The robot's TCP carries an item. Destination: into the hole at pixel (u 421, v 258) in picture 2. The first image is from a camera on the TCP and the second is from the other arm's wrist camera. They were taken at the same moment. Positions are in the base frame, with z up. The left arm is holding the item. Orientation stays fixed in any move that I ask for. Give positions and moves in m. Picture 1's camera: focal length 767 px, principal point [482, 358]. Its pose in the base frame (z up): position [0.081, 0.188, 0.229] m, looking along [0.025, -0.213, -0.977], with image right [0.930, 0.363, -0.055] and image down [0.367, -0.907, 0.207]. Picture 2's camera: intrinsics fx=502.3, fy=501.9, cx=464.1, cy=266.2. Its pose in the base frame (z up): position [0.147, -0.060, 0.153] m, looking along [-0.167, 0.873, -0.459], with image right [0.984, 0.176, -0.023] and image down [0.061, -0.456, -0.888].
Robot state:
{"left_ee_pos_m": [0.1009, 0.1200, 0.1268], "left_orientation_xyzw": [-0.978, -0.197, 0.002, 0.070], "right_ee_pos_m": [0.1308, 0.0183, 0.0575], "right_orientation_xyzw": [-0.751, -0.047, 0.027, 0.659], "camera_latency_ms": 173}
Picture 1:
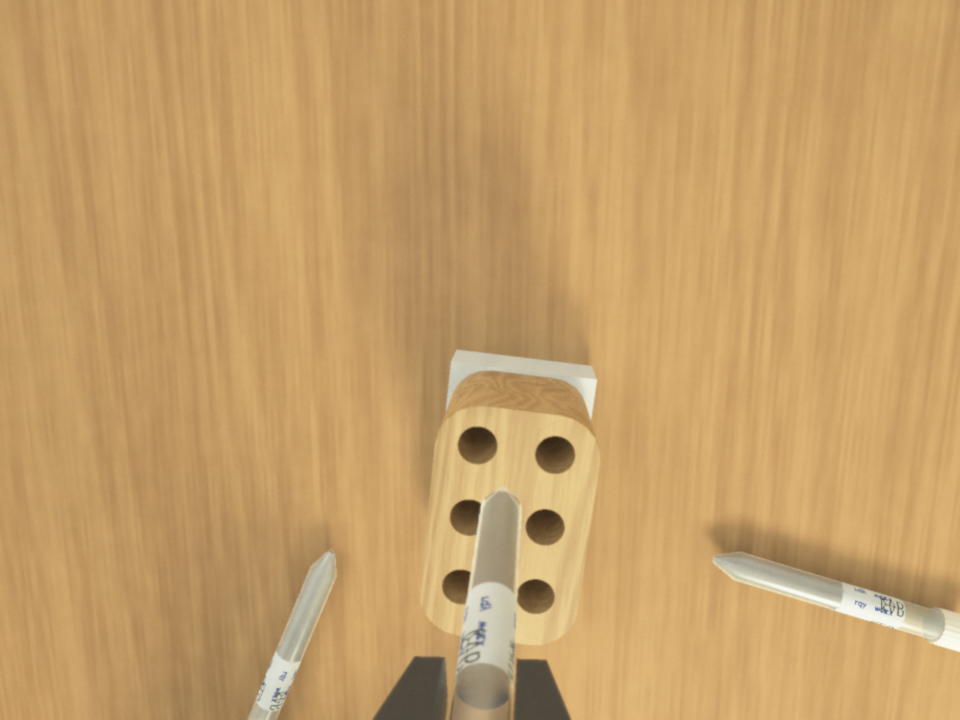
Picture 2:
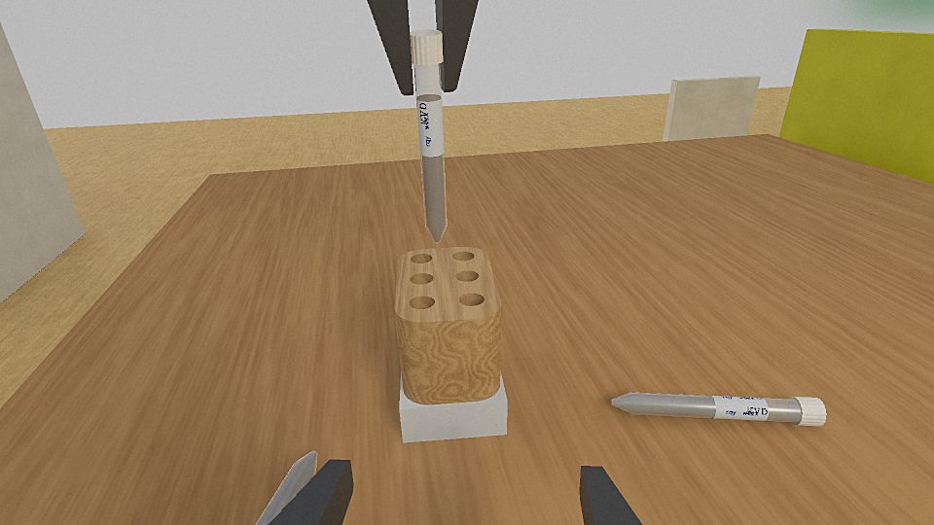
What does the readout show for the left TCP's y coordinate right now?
0.1200

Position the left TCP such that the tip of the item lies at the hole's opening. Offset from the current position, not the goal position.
[-0.0086, 0.0044, -0.0103]
